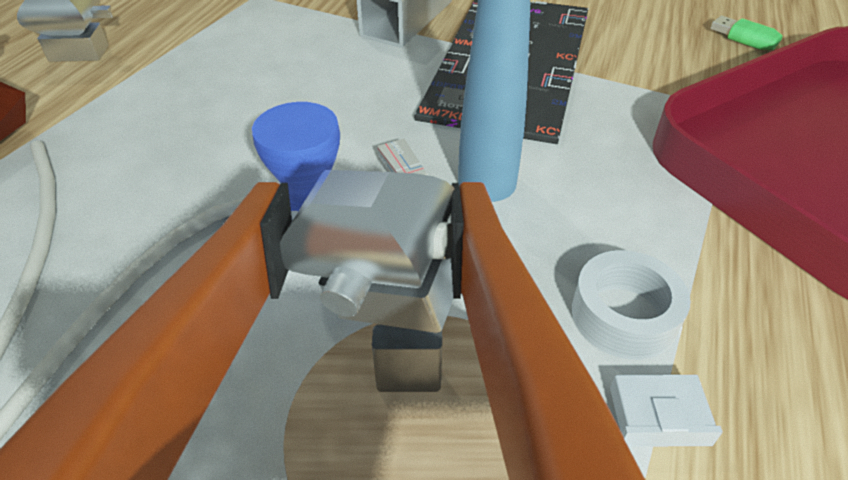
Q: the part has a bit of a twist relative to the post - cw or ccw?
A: cw

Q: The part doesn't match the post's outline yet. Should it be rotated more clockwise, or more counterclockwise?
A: It should be rotated more counterclockwise.

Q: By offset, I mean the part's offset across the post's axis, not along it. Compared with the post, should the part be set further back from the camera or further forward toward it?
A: Further forward

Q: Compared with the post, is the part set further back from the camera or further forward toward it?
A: Further back

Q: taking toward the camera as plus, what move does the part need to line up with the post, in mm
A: +3 mm

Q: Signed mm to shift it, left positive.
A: -2 mm

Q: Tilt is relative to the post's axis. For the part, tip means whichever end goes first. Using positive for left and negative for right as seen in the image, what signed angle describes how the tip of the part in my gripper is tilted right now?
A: -14.2°

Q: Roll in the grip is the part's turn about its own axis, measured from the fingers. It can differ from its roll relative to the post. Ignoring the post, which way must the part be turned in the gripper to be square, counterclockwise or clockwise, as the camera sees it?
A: It must be turned counterclockwise in the gripper.

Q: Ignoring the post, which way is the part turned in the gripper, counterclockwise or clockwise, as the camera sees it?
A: It's turned clockwise in the gripper.
